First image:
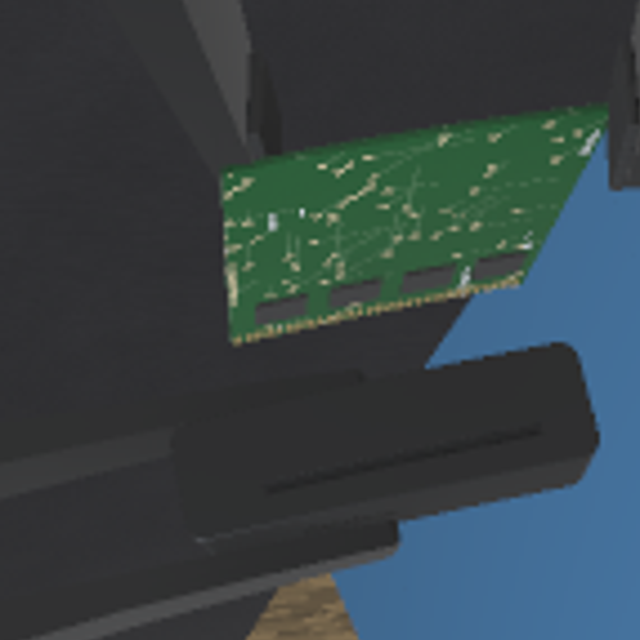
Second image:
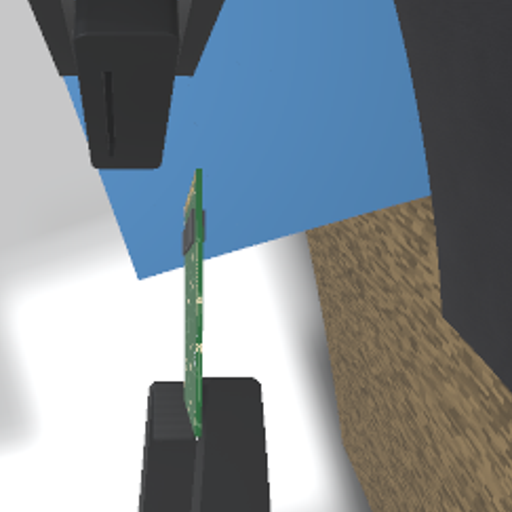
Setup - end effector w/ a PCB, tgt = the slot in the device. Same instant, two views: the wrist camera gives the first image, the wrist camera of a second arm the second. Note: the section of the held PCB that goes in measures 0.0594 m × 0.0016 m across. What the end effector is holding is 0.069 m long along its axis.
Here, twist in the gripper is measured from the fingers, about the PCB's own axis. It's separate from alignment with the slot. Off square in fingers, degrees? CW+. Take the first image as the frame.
-14°
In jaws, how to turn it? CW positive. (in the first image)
+14°
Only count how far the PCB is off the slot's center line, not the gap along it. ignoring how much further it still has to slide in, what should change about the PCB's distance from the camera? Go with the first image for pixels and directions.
make it closer
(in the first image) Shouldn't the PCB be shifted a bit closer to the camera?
Yes
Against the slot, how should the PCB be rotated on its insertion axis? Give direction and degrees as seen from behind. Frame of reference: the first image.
Clockwise 3°
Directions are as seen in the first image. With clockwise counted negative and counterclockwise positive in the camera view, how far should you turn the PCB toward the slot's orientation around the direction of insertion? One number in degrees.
-3°
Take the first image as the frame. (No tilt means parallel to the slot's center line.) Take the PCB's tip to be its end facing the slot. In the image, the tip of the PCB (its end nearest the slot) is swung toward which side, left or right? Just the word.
left
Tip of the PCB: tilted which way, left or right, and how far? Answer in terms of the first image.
9° to the left
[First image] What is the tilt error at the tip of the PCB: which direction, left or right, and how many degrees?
Left, 9°
